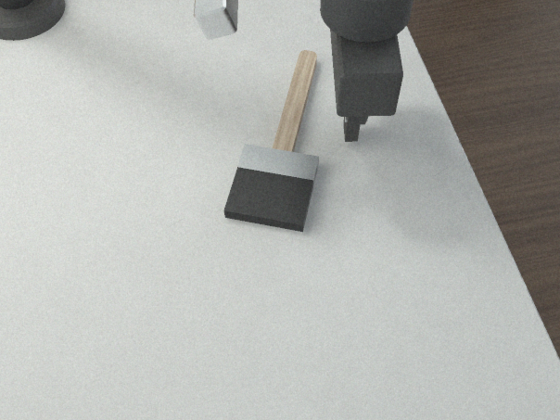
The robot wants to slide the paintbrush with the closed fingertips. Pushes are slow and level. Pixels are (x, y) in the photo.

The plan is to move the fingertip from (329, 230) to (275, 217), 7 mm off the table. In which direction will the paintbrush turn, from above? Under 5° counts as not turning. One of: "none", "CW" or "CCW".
CW
